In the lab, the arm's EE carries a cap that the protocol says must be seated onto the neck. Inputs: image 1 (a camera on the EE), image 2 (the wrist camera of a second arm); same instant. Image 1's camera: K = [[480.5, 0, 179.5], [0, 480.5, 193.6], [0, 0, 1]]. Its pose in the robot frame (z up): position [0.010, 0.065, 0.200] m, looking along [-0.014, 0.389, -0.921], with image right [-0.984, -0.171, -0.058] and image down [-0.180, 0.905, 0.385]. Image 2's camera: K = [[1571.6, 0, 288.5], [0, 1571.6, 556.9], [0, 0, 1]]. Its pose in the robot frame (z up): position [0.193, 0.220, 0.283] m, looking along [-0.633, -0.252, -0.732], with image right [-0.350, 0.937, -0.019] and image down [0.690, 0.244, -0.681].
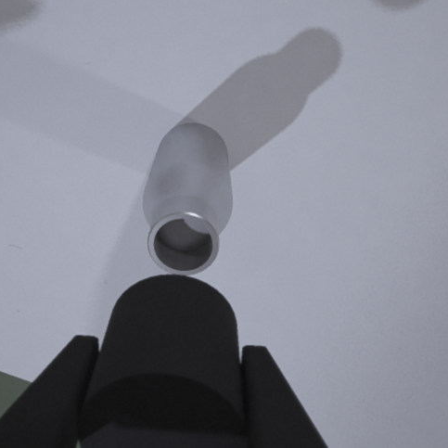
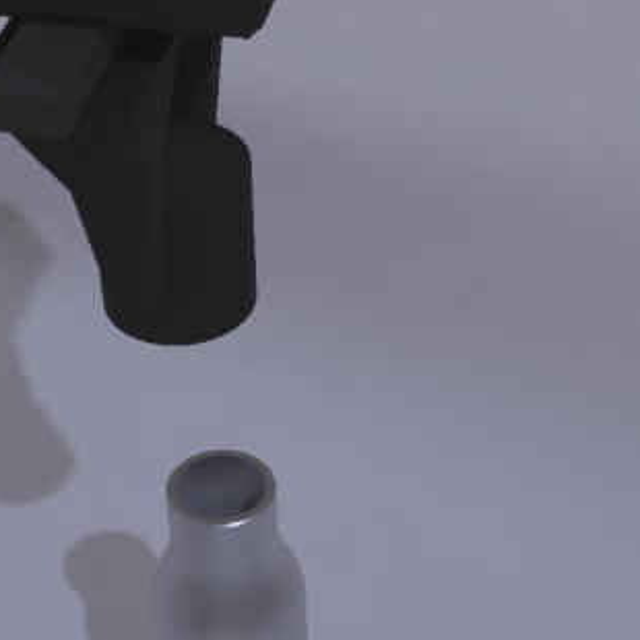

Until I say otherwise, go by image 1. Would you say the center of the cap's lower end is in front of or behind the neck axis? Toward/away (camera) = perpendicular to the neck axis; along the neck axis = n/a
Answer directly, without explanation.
In front

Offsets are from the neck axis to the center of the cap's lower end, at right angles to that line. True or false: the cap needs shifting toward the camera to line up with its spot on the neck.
False

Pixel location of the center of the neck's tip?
(183, 245)

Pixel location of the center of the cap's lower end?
(173, 327)

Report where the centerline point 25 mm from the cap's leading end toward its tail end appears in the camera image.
(161, 433)

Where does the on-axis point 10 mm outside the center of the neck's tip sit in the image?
(181, 263)

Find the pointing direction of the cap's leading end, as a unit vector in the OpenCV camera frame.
[0.06, -0.38, 0.92]

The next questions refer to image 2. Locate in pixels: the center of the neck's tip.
(220, 486)

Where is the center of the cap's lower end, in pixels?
(180, 298)

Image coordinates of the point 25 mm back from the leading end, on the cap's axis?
(169, 167)

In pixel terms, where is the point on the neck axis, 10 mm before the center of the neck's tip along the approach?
(217, 446)

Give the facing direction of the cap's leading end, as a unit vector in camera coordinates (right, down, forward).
[0.02, 0.68, 0.73]

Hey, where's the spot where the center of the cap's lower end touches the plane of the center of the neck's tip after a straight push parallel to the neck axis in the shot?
(196, 482)

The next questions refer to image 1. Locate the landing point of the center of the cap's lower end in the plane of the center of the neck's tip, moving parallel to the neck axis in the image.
(184, 230)
